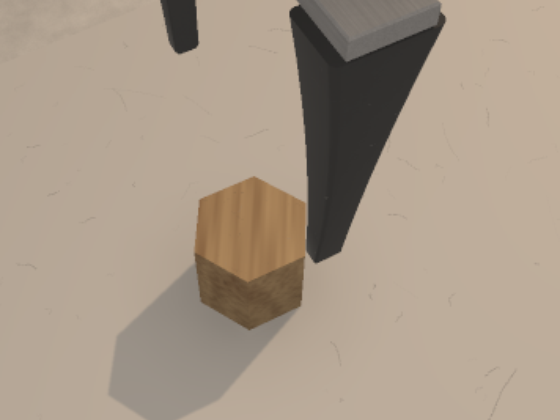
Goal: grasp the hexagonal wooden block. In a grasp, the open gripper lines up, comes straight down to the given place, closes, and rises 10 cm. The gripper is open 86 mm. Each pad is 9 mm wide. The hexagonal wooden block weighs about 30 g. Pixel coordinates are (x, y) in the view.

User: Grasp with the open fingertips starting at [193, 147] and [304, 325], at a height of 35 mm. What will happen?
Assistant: It's held firmly, and lifts cleanly.
